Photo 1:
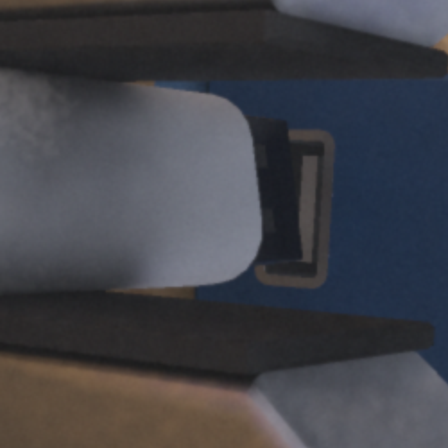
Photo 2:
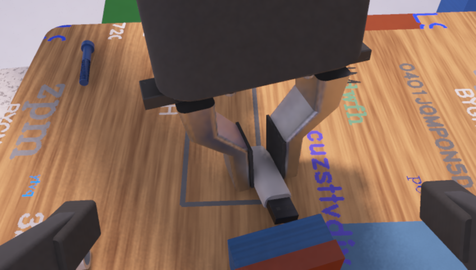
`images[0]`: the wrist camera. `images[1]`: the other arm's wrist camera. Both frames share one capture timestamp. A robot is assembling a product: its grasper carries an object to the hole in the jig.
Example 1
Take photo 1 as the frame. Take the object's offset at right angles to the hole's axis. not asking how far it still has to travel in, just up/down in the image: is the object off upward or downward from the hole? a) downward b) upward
b
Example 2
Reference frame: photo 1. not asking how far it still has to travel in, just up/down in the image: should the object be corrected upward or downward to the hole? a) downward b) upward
a
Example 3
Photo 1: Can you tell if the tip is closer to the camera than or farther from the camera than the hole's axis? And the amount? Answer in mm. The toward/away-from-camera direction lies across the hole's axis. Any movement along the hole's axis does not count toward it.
closer, 1.0 mm
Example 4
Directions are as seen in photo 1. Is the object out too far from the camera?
No
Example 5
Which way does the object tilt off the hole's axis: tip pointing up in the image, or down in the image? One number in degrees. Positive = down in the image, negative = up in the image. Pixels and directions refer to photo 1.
-1
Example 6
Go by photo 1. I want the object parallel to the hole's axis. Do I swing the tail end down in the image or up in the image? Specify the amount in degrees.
up, 1 degree
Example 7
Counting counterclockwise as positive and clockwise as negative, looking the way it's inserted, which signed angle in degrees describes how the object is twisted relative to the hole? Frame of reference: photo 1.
10°
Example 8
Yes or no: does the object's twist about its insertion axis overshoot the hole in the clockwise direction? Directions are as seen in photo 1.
No
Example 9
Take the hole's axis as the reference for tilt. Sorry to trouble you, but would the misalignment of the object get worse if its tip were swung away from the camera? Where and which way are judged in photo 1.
No
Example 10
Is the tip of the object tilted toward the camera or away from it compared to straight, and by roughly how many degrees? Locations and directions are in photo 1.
Toward the camera, 7°
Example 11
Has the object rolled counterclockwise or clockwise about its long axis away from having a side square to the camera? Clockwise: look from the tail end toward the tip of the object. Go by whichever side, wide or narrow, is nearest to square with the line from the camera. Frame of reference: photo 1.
counterclockwise
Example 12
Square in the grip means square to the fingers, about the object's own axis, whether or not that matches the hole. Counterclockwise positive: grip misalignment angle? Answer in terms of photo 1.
+10°
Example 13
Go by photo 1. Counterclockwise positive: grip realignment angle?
-10°
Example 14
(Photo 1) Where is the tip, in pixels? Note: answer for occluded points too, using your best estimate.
[272, 193]
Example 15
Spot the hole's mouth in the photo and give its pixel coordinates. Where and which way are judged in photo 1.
[294, 208]
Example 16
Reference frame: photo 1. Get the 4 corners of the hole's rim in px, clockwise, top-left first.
[272, 139], [324, 140], [316, 278], [264, 274]
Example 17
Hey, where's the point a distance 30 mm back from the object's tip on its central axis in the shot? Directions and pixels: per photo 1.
[72, 185]
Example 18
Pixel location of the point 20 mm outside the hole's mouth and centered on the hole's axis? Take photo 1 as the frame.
[208, 203]
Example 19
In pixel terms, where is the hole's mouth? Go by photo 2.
[291, 237]
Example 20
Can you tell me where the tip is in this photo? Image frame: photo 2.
[286, 220]
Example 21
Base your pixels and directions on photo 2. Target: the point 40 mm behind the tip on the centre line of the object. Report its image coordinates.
[259, 162]
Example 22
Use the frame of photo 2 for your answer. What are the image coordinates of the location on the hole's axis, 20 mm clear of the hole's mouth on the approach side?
[276, 202]
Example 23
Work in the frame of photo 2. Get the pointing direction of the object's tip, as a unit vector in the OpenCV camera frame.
[0.29, 0.63, -0.72]
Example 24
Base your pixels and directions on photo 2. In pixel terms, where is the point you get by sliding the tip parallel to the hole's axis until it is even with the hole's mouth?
[293, 236]
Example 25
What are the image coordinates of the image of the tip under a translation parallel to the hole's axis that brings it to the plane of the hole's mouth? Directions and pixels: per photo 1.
[306, 196]
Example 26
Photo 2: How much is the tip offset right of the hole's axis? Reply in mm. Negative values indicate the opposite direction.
1.4
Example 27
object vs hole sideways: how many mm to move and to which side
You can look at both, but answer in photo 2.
1.4 mm, left
